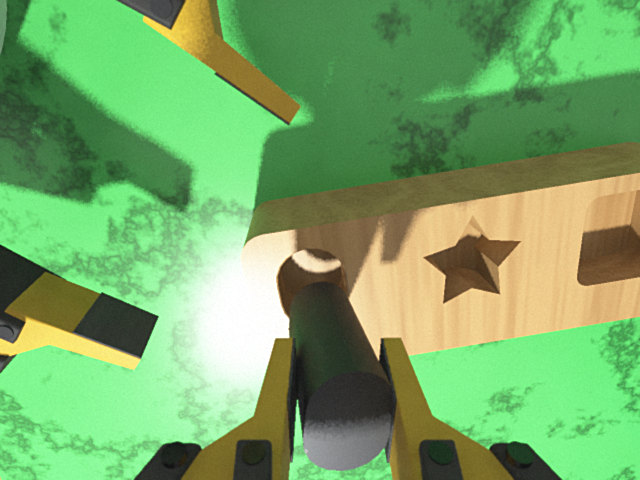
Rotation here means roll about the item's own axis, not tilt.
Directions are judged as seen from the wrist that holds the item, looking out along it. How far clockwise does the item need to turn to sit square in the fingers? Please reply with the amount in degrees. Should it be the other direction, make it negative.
-5.9

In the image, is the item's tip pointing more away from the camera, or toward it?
Away
